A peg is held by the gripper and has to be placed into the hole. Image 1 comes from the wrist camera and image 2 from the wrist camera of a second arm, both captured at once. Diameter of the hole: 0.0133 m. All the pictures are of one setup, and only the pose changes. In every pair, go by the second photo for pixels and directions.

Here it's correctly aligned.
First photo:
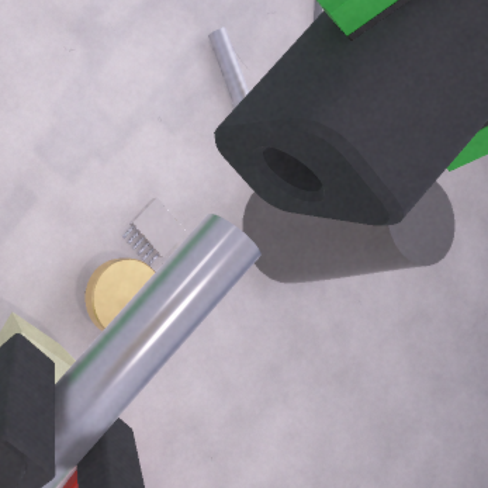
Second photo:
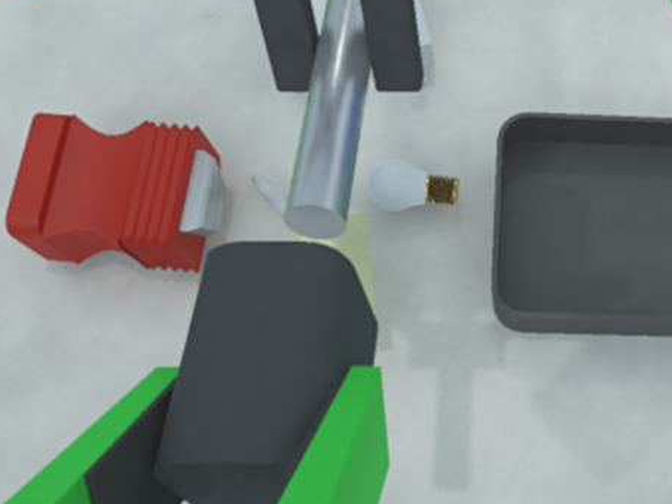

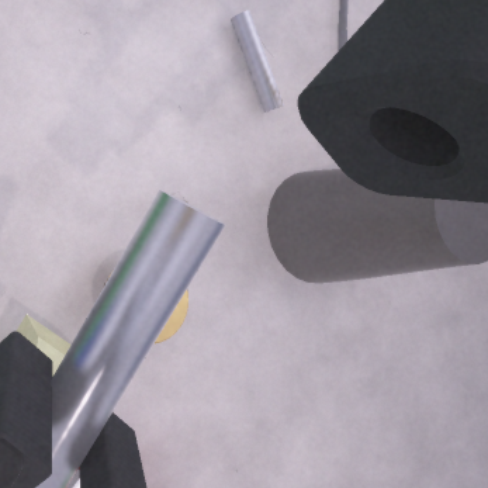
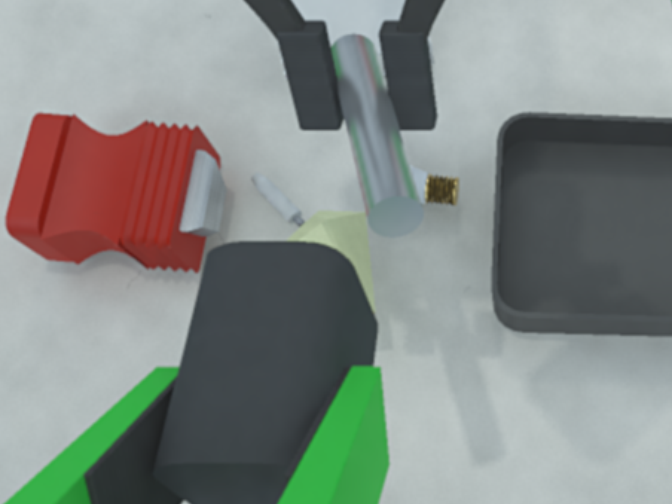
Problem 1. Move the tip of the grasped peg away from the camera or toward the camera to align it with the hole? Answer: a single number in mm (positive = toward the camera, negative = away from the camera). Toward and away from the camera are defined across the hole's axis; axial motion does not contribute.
9.3
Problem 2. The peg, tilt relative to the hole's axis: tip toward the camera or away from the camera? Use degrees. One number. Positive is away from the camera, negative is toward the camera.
-15
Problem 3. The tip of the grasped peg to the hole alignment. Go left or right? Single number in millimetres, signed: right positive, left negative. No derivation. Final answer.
-17.1
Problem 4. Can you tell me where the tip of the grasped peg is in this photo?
(396, 217)
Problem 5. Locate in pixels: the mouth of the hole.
(302, 291)
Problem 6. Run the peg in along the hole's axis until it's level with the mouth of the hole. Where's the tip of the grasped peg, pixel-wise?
(383, 323)
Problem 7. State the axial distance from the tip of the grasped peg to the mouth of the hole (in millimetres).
28.0 mm

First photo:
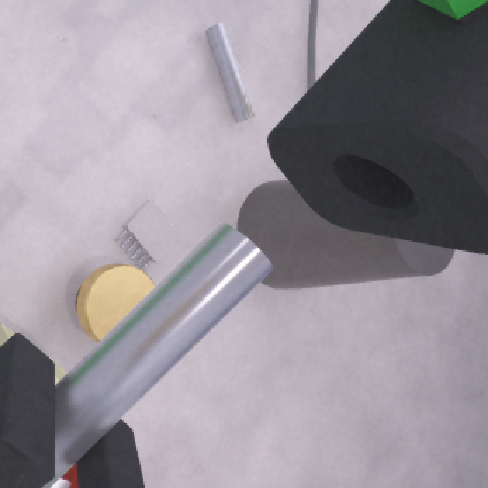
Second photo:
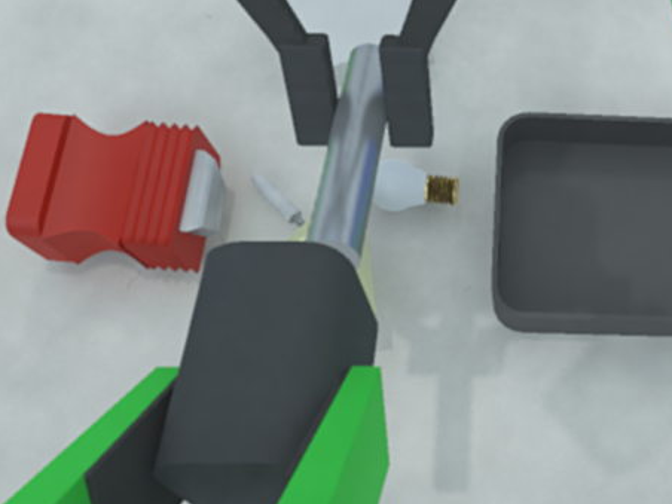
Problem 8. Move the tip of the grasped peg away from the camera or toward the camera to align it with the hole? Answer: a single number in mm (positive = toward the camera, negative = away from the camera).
13.6
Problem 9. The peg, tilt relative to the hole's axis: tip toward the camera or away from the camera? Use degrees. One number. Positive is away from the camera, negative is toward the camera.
-6
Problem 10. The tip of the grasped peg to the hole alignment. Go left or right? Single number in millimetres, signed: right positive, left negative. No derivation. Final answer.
-4.7
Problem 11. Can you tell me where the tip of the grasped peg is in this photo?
(331, 258)
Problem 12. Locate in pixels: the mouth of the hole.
(302, 291)
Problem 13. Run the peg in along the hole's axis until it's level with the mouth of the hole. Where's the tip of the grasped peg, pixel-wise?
(320, 324)
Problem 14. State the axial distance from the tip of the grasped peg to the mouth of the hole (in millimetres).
17.1 mm

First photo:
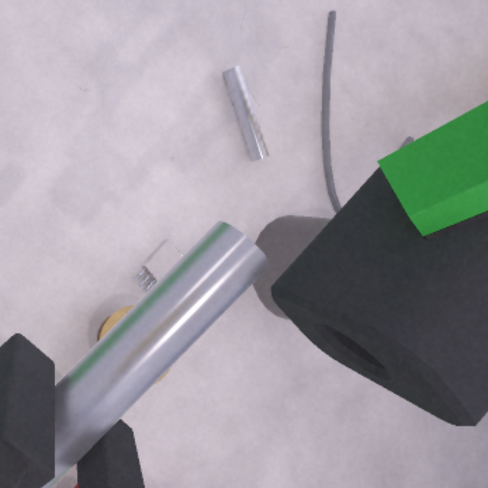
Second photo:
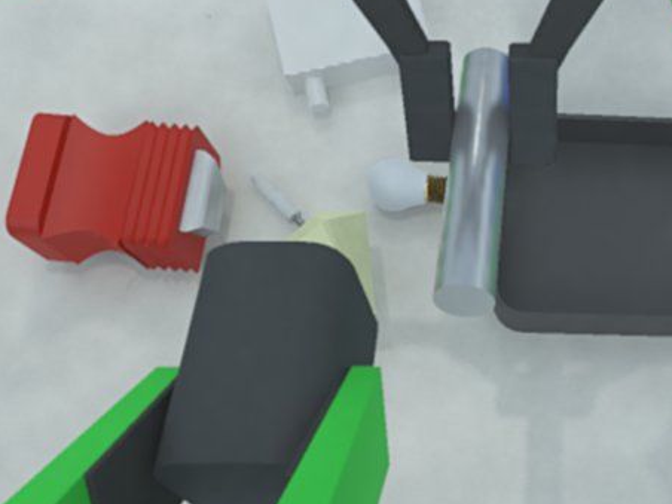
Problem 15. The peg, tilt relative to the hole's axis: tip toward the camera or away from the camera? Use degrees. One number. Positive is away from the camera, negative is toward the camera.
-2
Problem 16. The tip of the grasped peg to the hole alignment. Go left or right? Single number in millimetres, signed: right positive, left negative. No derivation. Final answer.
-32.3
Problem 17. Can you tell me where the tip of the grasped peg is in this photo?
(463, 301)
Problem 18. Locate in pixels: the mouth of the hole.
(302, 291)
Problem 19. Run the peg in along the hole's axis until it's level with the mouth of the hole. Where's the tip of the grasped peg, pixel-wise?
(463, 302)
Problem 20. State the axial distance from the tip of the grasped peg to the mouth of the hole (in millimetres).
0.4 mm
